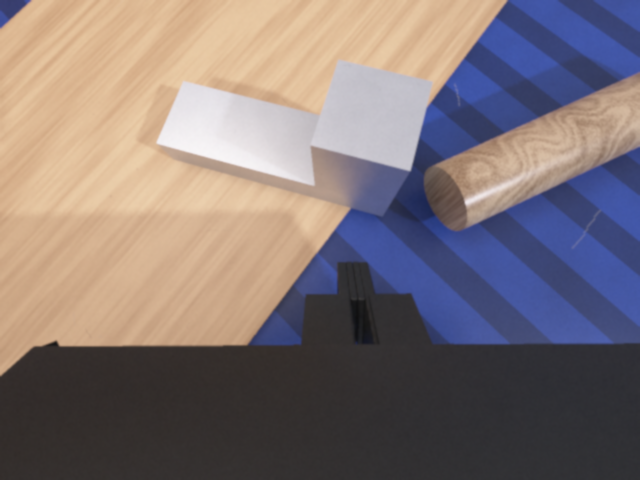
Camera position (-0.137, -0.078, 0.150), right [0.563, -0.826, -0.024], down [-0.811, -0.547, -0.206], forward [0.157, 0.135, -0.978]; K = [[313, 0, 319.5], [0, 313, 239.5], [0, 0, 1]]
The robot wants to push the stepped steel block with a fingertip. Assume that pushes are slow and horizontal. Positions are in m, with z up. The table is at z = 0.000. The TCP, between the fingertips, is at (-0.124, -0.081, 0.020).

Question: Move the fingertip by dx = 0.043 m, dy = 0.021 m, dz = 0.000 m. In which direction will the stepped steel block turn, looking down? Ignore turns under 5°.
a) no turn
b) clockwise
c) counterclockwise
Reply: c
